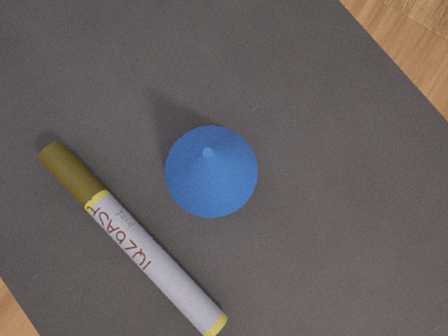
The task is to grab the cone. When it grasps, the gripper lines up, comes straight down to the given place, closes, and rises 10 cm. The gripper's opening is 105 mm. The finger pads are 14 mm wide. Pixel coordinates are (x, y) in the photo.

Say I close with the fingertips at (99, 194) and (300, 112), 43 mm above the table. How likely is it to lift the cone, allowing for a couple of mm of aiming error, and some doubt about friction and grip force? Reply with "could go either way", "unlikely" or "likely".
likely
